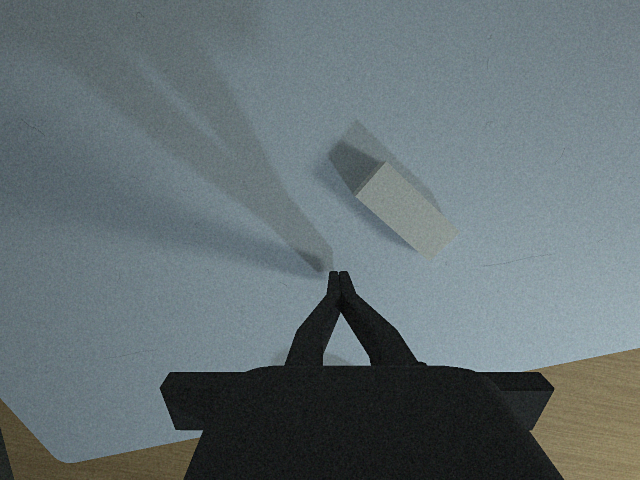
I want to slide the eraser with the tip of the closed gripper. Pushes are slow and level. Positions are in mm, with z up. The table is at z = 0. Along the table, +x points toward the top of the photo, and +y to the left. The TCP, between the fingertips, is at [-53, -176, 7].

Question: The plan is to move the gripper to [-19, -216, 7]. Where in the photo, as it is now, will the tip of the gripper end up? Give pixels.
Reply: [416, 223]

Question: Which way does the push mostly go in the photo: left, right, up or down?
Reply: right

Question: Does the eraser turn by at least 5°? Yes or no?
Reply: Yes

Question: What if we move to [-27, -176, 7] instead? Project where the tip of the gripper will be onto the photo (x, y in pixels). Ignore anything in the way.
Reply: [339, 238]

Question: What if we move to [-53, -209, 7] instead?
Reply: [395, 281]

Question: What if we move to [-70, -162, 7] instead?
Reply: [315, 305]

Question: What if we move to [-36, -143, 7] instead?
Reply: [279, 252]

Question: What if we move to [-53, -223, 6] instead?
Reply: [420, 280]
